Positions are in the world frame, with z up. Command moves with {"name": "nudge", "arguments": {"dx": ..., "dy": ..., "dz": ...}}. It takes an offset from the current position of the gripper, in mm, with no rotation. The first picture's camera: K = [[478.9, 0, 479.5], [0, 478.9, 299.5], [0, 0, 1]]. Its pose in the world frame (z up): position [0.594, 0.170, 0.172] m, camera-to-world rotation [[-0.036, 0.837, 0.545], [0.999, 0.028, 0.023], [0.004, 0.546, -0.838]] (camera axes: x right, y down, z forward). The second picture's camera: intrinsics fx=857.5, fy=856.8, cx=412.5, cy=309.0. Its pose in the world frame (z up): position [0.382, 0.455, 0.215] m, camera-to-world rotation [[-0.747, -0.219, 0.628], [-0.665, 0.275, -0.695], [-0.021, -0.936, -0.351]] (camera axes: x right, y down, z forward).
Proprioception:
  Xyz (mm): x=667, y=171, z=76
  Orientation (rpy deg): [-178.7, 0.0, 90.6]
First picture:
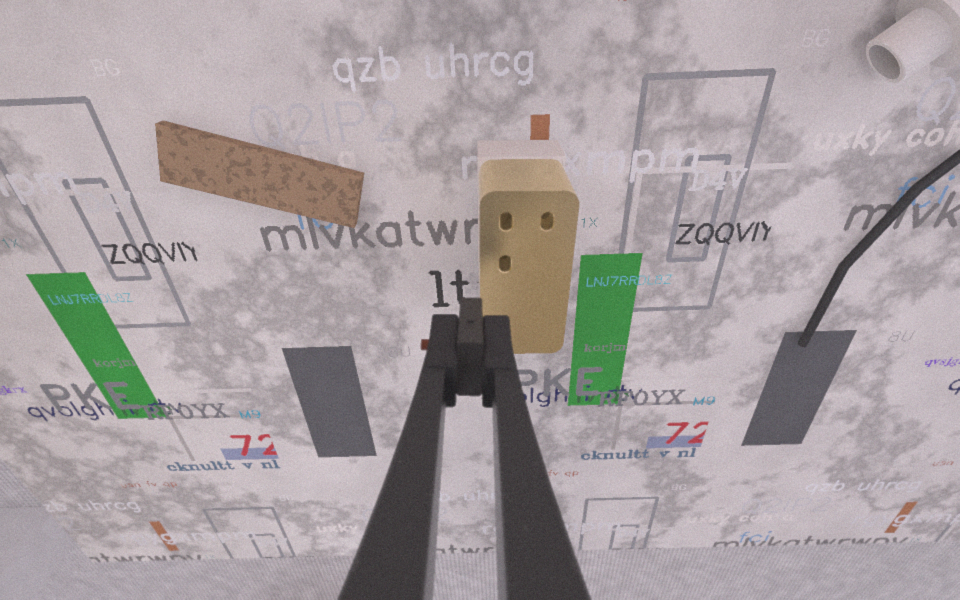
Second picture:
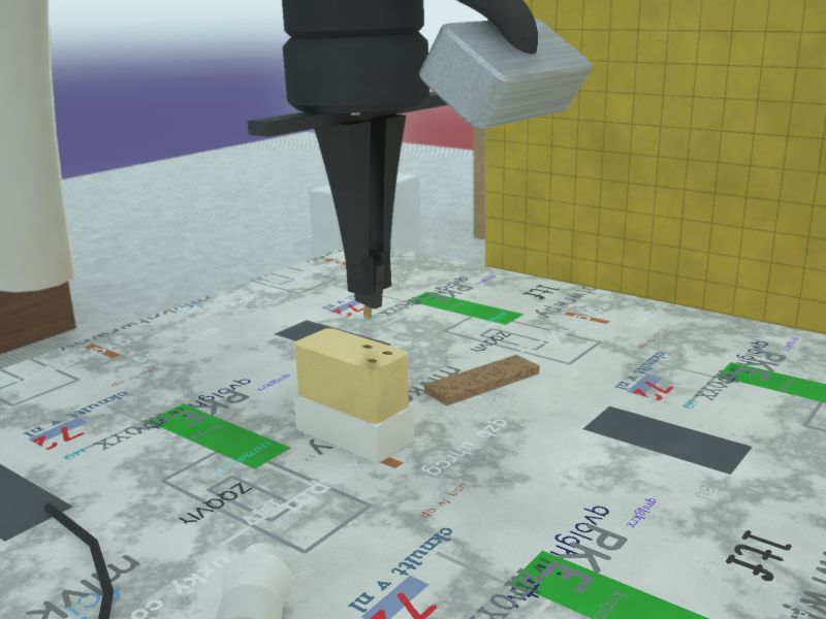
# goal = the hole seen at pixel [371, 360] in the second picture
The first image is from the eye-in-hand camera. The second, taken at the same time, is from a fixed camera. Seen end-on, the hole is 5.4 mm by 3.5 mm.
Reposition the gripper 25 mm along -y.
{"name": "nudge", "arguments": {"dx": 0, "dy": -25, "dz": 0}}
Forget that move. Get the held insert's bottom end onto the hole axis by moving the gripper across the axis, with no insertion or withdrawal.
{"name": "nudge", "arguments": {"dx": -22, "dy": 20, "dz": 0}}
